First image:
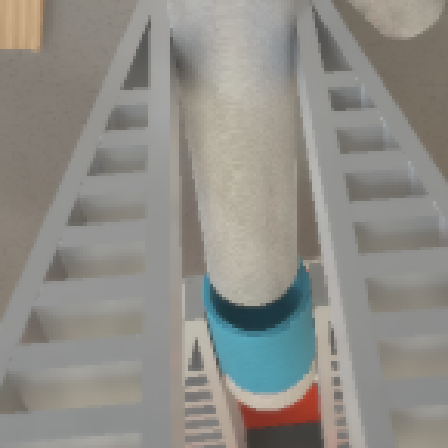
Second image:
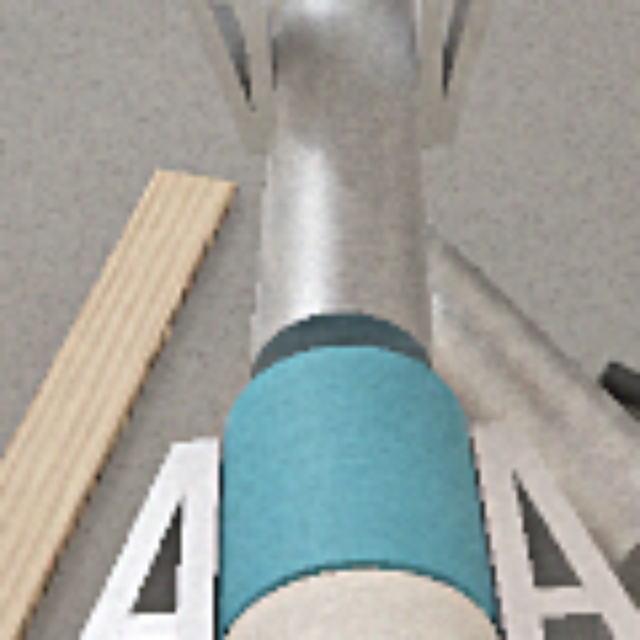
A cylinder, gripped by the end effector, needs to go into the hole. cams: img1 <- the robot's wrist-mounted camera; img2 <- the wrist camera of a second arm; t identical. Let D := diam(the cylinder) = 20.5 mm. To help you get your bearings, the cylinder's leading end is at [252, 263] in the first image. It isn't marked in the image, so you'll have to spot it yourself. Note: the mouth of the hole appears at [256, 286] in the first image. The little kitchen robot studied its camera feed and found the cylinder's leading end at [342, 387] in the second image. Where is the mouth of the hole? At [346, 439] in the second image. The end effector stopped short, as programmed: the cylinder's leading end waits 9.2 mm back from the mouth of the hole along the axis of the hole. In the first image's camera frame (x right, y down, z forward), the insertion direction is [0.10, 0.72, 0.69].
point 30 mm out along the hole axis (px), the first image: [243, 213]
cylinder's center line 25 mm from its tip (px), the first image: [247, 199]
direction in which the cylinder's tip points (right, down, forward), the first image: [0.05, 0.72, 0.69]
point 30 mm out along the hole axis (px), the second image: [335, 273]
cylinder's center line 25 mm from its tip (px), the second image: [344, 256]
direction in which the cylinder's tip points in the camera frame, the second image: [0.00, 0.68, -0.73]
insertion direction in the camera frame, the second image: [0.05, 0.68, -0.73]
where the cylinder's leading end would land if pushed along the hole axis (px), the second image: [346, 442]
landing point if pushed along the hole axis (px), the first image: [255, 284]
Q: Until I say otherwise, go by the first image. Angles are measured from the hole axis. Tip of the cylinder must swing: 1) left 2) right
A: 2
